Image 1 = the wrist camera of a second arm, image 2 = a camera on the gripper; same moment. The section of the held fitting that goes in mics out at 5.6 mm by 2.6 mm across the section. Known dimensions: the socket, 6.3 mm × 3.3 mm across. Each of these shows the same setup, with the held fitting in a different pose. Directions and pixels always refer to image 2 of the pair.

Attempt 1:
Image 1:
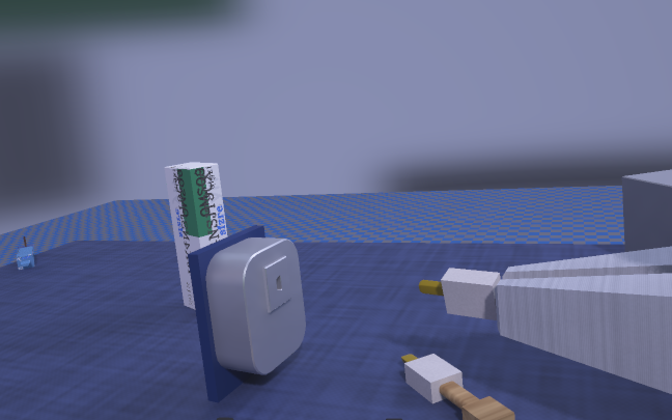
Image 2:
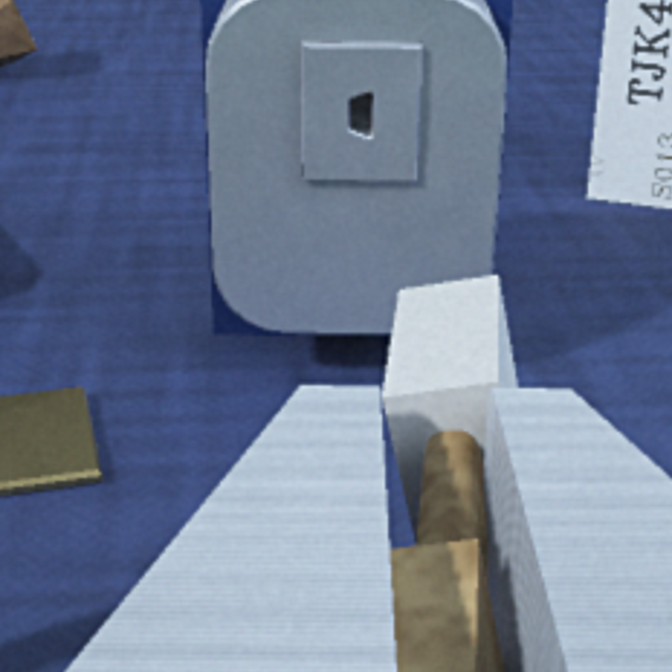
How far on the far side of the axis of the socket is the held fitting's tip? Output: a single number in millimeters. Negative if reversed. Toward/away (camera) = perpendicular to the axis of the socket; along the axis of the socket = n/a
2

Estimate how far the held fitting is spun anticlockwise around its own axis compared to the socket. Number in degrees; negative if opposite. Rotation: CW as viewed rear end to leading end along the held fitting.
13

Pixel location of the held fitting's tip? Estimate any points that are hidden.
[465, 301]

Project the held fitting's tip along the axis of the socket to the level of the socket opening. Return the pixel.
[431, 119]

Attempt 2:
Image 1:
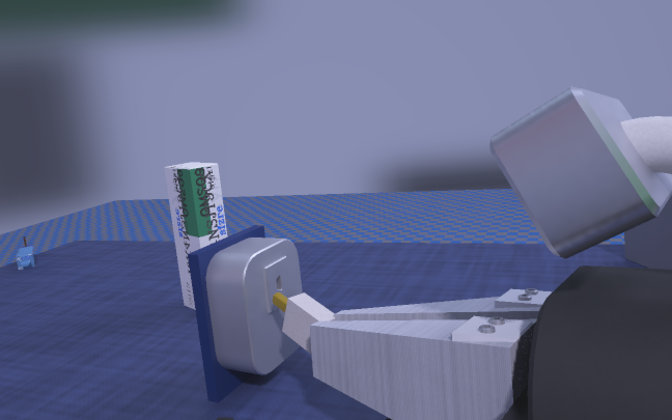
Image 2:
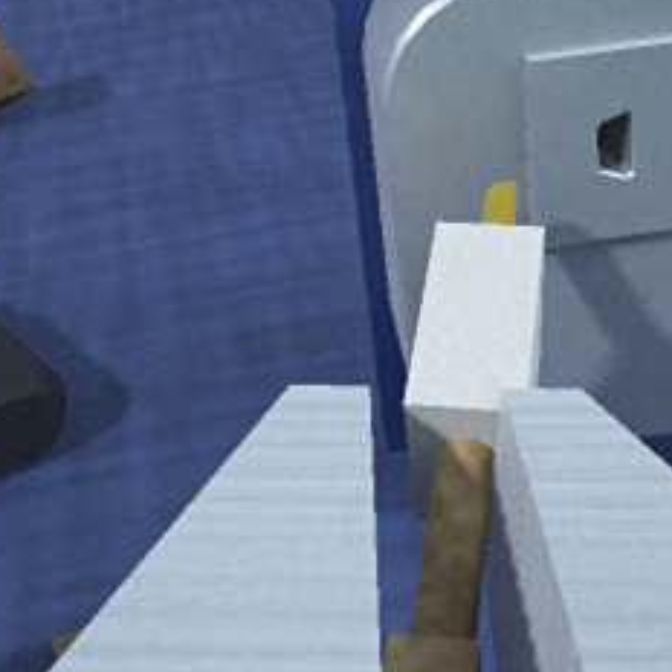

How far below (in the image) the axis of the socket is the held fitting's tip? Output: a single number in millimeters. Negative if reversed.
3

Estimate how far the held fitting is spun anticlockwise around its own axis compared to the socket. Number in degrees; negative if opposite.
-2

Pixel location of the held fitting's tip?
[502, 197]

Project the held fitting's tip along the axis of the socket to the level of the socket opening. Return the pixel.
[492, 176]

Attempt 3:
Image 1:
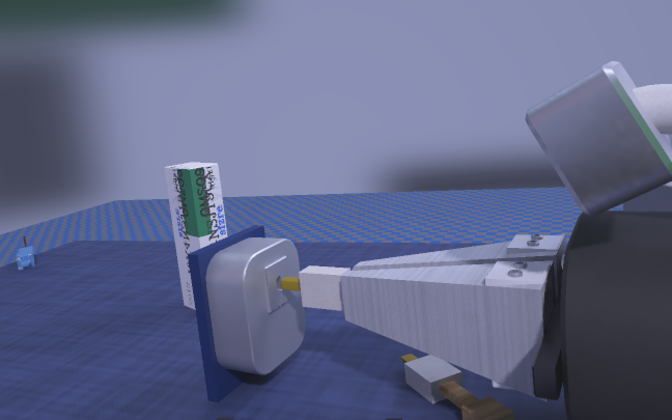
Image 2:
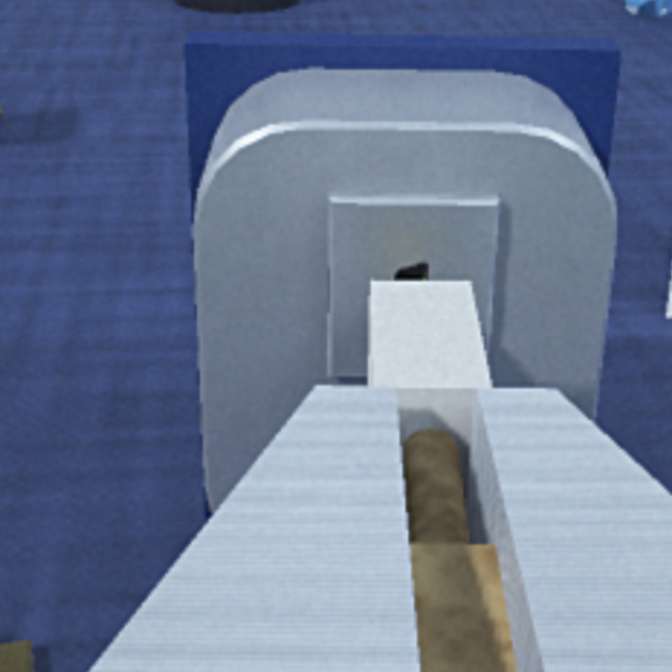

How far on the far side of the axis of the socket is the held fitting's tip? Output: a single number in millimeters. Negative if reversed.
0

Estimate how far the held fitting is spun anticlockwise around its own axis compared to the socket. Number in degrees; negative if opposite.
0

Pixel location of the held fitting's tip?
[411, 300]

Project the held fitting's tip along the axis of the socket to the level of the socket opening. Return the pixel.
[410, 292]

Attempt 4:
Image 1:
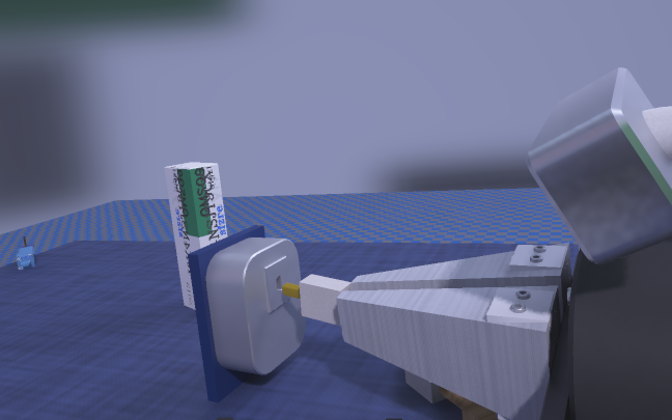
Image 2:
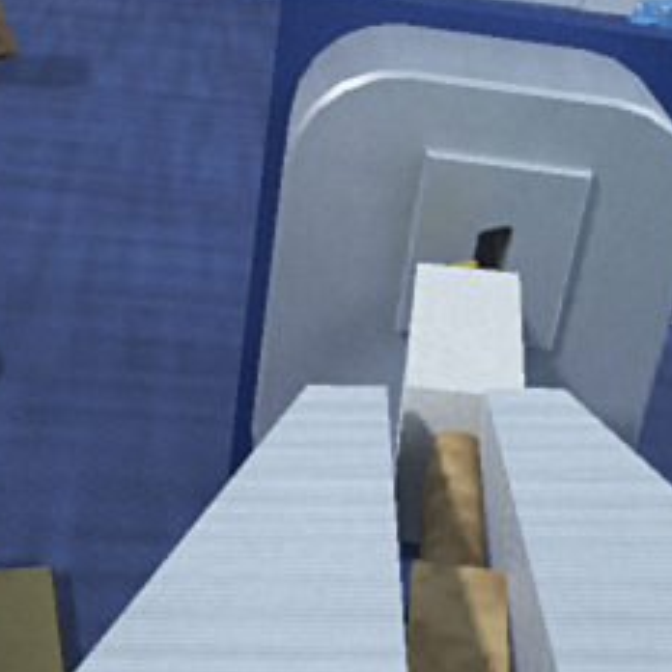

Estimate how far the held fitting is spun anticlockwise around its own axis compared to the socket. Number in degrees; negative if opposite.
3

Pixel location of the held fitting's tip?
[460, 278]

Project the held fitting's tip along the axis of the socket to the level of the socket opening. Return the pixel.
[456, 260]

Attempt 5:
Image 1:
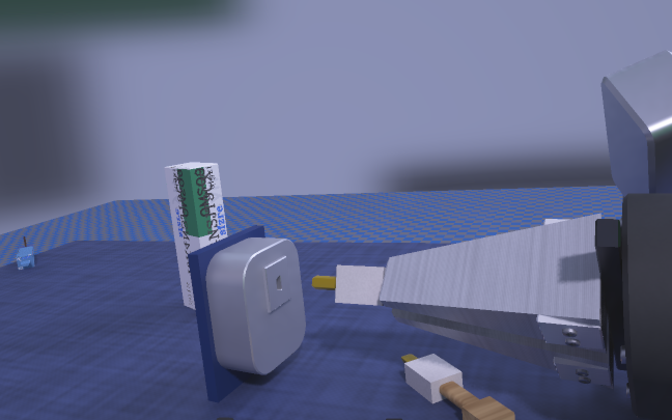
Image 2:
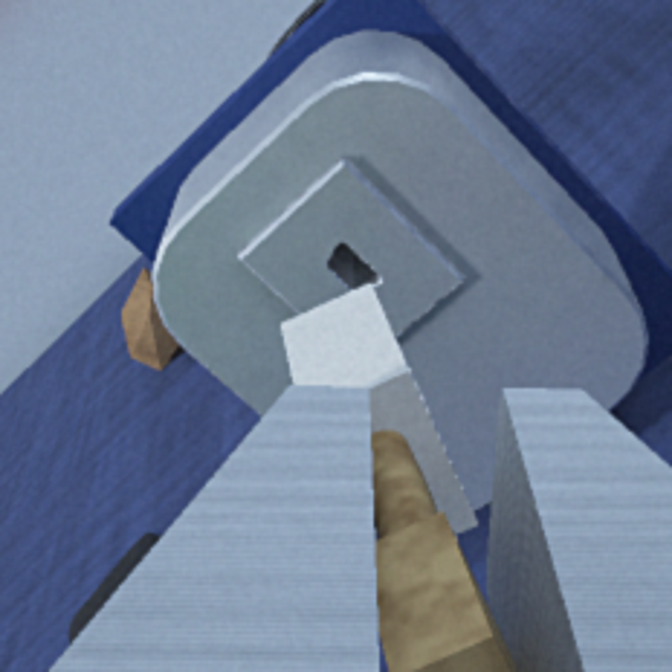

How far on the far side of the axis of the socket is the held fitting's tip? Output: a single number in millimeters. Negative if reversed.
-1

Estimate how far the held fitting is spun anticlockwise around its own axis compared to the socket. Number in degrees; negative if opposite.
-21

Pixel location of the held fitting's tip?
[342, 324]

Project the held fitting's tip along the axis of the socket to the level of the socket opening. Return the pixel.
[343, 257]
